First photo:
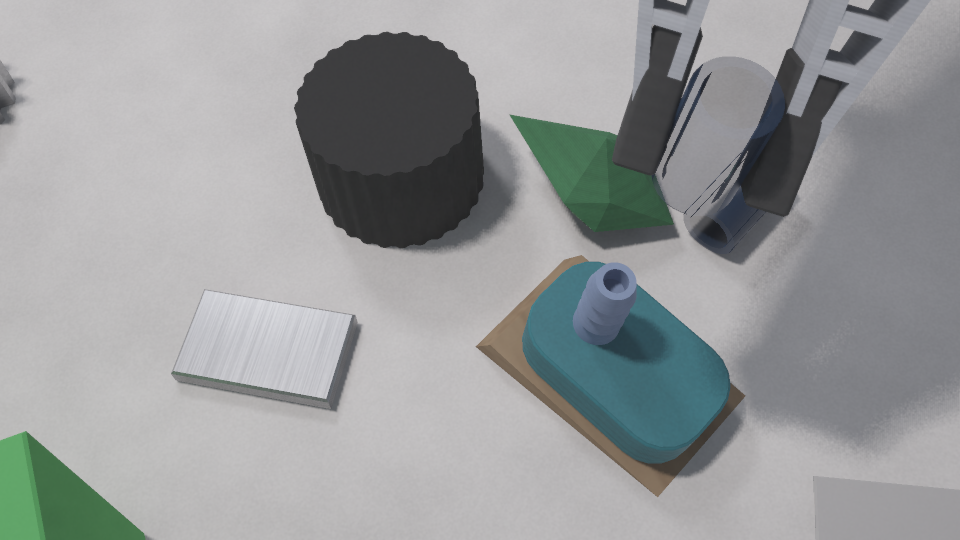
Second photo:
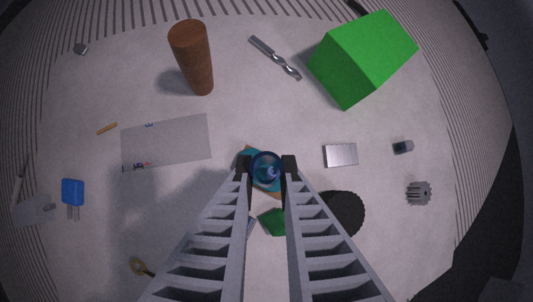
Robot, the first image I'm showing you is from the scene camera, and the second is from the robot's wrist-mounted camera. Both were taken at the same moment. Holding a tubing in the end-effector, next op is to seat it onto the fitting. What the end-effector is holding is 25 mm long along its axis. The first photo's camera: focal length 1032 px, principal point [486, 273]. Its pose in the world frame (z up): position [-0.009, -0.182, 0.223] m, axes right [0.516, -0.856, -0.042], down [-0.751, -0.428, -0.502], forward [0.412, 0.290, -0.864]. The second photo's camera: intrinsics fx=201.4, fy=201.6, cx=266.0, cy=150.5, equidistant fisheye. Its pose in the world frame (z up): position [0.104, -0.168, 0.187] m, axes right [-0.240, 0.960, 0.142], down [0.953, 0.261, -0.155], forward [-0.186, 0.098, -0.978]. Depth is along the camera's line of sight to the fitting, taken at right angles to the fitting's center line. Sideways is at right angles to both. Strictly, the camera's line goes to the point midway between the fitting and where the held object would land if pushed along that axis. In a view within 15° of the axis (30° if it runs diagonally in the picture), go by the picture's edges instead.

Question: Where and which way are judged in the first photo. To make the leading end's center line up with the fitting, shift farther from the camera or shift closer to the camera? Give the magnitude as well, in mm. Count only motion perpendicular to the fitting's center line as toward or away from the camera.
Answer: 7.1 mm closer
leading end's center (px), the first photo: [693, 178]
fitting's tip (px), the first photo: [616, 281]
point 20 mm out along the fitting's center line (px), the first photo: [636, 237]
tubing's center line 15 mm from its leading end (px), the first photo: [717, 132]
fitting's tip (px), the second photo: [273, 171]
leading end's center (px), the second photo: [266, 174]
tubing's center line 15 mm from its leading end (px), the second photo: [266, 170]
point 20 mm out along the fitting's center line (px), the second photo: [275, 167]
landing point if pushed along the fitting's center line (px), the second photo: [266, 179]
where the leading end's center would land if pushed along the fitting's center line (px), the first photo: [649, 262]
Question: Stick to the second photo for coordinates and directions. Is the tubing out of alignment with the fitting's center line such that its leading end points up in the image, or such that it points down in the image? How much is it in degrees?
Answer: 0°
